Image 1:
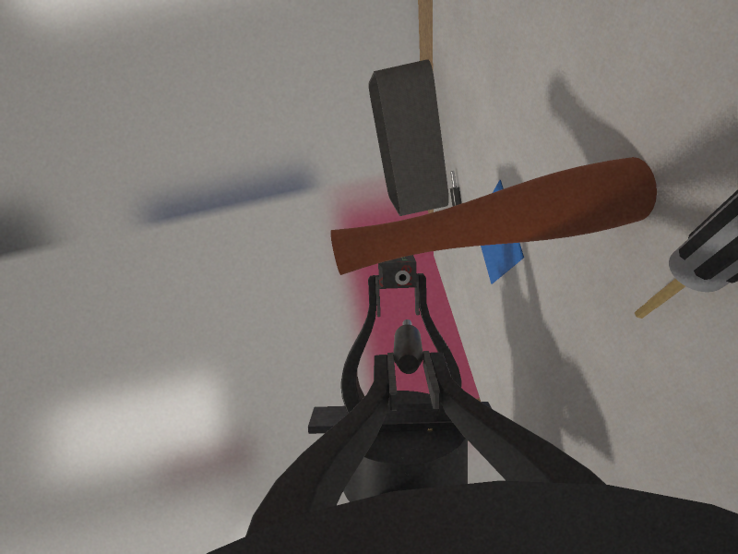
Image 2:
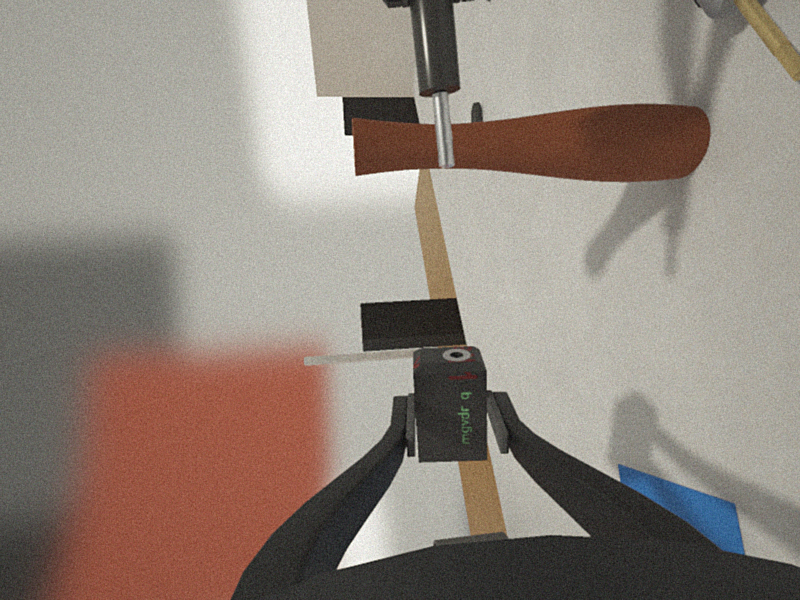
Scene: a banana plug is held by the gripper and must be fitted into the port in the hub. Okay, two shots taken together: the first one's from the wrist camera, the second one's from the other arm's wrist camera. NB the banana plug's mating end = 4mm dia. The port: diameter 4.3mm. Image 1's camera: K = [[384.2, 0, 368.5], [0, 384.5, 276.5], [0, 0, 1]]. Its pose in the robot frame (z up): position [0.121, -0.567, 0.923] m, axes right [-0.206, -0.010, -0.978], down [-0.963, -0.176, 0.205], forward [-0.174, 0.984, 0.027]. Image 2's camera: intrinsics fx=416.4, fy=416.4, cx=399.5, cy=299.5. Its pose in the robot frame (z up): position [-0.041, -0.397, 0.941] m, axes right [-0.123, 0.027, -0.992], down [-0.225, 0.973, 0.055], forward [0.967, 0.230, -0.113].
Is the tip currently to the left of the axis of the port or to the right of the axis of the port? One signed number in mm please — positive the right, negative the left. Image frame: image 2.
-1.1
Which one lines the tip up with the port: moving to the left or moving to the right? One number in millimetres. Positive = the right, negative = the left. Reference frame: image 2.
1.1
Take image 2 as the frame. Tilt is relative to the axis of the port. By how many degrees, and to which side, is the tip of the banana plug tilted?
4° to the right
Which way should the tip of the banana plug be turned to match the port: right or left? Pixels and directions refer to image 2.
Left
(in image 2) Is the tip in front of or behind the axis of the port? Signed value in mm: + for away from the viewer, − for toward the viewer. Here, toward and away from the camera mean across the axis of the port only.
-5.6
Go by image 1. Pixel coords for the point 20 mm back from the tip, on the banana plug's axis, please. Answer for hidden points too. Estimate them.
[407, 338]
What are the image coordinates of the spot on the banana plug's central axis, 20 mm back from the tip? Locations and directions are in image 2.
[438, 82]
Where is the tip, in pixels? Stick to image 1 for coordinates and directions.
[407, 323]
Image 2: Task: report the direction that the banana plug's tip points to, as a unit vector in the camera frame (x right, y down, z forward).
[0.13, 0.97, 0.22]
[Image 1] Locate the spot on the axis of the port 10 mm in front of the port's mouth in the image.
[403, 282]
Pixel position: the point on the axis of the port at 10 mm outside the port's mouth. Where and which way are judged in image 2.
[455, 324]
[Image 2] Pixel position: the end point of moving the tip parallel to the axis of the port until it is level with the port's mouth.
[453, 363]
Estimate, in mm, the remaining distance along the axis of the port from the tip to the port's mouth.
55.5 mm
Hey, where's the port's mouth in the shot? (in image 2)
[456, 354]
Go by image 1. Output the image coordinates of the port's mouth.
[402, 277]
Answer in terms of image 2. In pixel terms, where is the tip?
[447, 167]
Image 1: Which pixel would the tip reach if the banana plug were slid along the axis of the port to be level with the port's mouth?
[400, 286]
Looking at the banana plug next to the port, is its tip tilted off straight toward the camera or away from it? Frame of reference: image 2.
Its tip is tilted off toward the camera.
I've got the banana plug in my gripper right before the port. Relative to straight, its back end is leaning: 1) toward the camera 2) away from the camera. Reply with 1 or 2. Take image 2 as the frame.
2
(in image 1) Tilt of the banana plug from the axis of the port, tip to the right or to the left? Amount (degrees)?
Right, 3°
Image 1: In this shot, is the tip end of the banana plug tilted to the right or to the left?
It's tilted to the right.
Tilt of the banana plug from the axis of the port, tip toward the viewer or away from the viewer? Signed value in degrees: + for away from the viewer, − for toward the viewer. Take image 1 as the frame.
5
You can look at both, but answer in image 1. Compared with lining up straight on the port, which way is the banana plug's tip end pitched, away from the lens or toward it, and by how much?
Away from the lens, 5°
